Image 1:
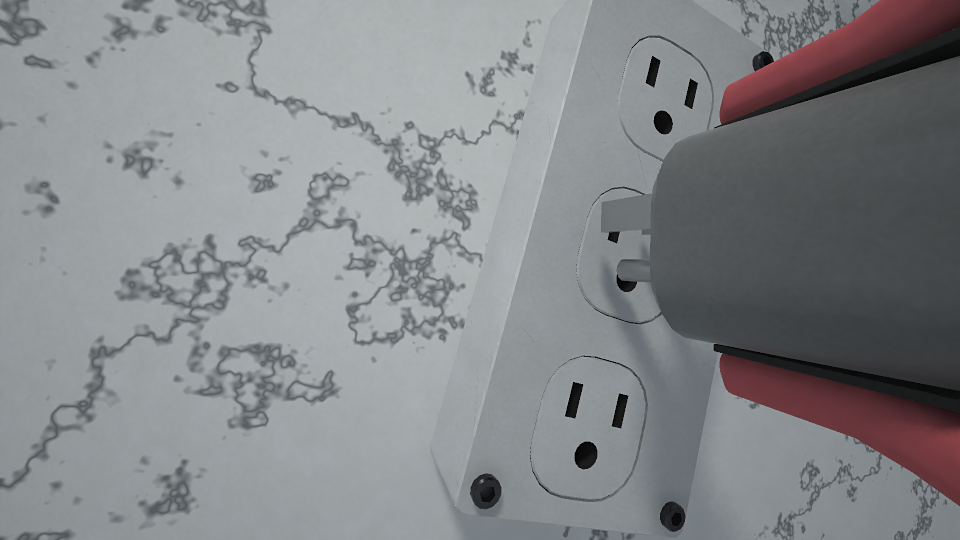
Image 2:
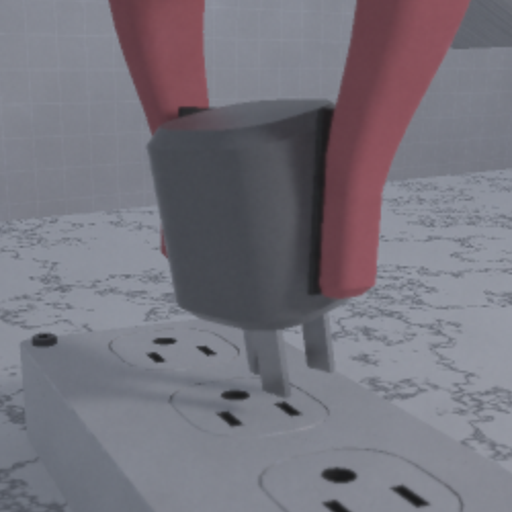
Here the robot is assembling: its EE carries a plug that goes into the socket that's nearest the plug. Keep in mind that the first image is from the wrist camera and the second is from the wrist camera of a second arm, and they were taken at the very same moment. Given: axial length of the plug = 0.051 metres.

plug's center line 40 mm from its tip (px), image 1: [890, 231]
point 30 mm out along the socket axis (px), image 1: [767, 244]
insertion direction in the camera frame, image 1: [-0.31, 0.03, 0.95]
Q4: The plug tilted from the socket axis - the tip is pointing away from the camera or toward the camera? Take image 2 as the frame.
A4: away
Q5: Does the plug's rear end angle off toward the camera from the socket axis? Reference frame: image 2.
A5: yes
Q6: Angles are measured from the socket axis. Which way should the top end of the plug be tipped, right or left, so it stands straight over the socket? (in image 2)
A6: It should be tipped right.
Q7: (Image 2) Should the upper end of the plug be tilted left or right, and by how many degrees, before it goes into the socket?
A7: Right, 9 degrees
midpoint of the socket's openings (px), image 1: [632, 255]
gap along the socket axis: 0.50 cm
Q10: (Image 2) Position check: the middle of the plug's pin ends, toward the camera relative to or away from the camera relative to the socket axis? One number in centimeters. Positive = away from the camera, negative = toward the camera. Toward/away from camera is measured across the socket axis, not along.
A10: +0.31
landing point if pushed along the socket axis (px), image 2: [280, 400]
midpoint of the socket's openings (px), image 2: [247, 404]
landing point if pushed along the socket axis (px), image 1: [607, 244]
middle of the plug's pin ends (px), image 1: [623, 242]
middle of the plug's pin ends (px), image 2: [281, 376]
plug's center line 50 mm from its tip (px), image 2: [244, 122]
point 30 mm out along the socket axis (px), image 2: [250, 256]
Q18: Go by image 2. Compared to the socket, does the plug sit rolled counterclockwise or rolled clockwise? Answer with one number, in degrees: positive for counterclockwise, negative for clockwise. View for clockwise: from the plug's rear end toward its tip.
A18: +17
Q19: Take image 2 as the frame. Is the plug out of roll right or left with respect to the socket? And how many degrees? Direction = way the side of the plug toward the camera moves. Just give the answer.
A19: right, 17°
